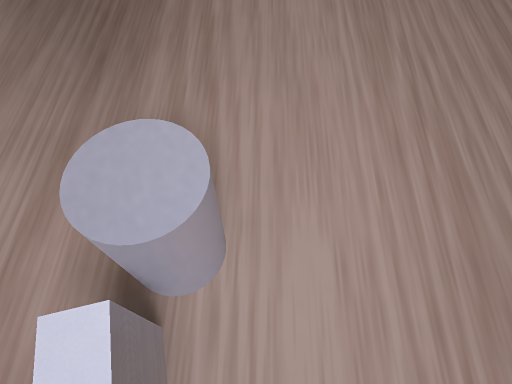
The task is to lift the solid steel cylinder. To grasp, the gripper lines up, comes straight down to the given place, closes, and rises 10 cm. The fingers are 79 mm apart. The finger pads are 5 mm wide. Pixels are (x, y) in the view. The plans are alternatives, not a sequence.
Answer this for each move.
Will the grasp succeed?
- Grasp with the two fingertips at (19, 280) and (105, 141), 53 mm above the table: No.
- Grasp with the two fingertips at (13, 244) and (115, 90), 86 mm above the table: No.
